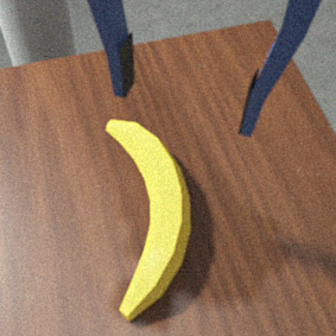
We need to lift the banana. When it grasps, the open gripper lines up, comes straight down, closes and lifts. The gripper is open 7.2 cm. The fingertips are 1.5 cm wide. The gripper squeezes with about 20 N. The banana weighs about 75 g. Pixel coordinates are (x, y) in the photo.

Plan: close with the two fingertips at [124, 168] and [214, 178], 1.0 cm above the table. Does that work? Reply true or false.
true
